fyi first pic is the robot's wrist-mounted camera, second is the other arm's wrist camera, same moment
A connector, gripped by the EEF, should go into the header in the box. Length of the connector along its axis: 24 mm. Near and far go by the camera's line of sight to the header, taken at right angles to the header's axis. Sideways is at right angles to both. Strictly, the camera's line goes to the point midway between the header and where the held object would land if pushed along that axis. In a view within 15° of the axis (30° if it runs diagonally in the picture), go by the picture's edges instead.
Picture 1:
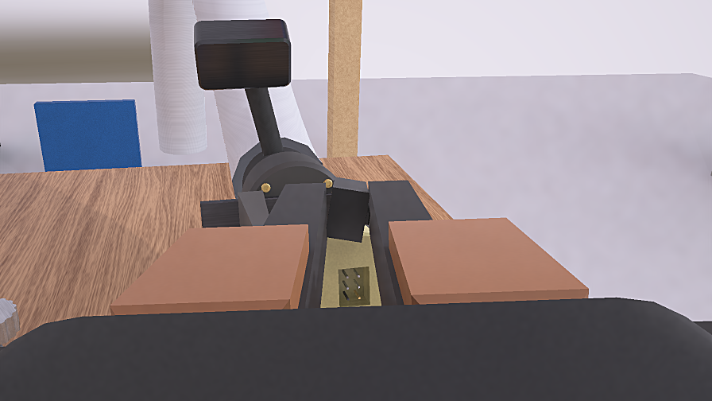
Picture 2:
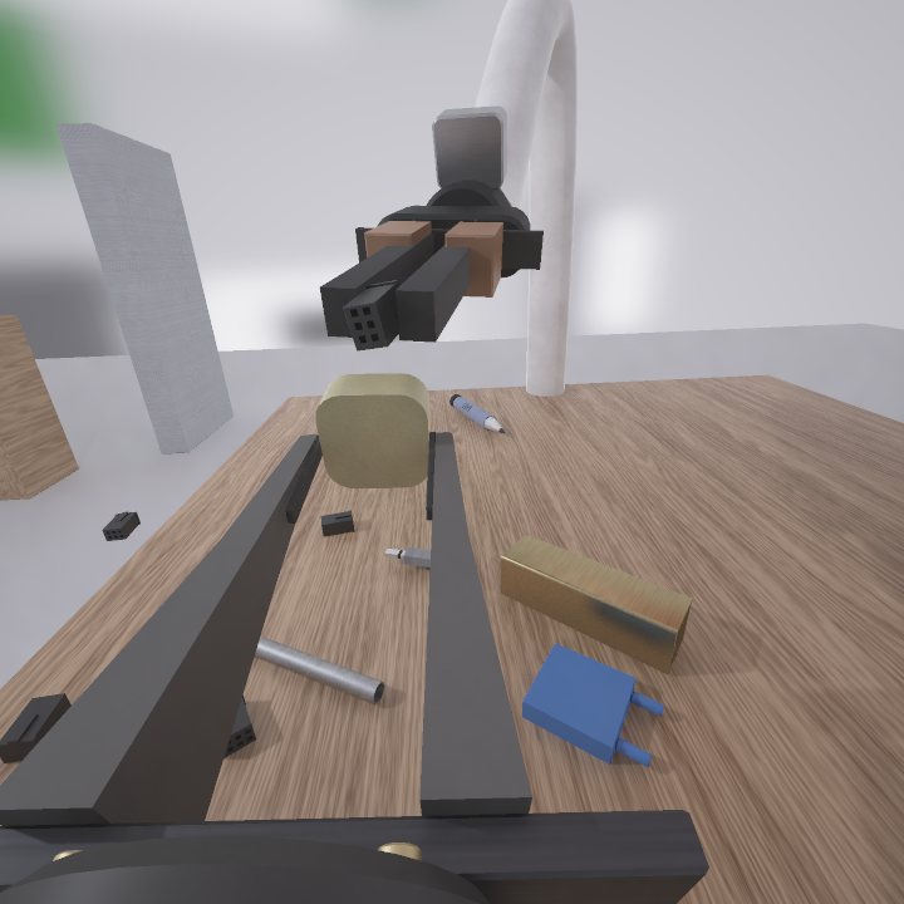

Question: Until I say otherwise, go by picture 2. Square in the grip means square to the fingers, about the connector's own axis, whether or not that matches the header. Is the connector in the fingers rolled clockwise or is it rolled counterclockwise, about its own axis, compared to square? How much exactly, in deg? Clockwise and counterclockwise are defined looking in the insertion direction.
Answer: Clockwise, 11°
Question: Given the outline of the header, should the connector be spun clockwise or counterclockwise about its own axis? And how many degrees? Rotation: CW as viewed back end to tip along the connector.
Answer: Counterclockwise, 11°
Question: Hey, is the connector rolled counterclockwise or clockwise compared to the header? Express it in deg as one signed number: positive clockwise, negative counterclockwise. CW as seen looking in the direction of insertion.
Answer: 11
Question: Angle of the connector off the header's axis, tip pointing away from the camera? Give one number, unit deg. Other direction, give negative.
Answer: 5
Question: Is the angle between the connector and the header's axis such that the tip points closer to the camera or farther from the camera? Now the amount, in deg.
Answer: Farther, 5°
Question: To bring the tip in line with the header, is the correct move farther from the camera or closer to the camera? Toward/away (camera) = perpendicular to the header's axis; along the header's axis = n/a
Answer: Farther
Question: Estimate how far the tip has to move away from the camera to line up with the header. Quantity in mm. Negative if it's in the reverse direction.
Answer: 31.6
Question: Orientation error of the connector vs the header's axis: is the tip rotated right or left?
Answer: Left
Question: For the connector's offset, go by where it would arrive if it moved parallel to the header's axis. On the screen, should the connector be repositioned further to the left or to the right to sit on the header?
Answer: It should be repositioned further to the right.
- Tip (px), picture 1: (346, 199)
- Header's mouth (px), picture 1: (354, 287)
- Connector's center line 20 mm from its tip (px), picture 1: (347, 212)
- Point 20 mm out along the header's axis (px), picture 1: (367, 307)
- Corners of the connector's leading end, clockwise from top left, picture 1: (334, 176), (366, 181), (359, 221), (327, 216)
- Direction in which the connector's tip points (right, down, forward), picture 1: [-0.02, -0.20, 0.98]
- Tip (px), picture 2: (365, 327)
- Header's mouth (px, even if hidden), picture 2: (368, 425)
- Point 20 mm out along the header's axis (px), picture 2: (375, 399)
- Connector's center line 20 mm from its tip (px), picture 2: (385, 308)
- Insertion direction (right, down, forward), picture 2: [0.02, 0.56, -0.83]
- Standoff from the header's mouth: 3.7 mm
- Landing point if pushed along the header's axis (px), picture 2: (363, 331)
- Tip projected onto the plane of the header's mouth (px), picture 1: (344, 197)
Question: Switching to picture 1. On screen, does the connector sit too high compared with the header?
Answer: Yes
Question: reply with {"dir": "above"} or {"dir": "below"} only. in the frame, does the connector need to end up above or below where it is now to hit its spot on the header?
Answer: {"dir": "below"}
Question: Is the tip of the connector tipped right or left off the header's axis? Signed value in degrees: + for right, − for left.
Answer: 12
